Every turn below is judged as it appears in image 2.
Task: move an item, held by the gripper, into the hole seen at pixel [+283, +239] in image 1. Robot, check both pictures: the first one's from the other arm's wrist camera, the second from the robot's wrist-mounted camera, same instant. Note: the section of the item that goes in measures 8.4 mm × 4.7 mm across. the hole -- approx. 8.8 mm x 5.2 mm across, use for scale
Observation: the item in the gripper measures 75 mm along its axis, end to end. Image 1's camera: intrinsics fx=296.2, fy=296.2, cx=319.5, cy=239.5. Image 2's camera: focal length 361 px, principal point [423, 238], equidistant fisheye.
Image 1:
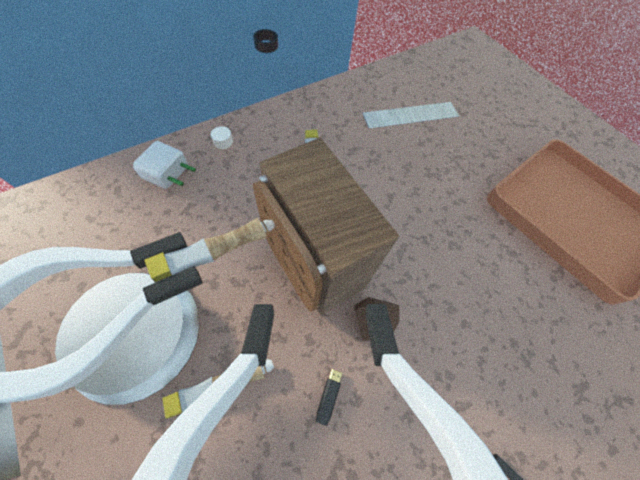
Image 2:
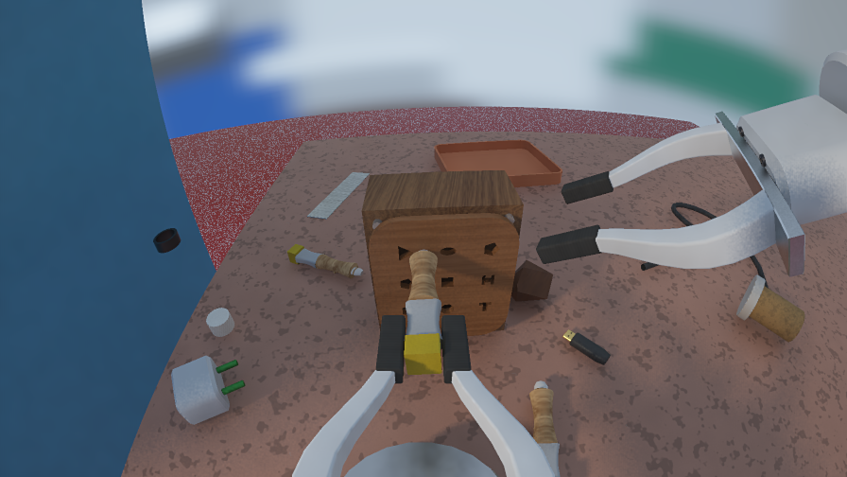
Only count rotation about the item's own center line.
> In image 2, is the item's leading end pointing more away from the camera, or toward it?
Away
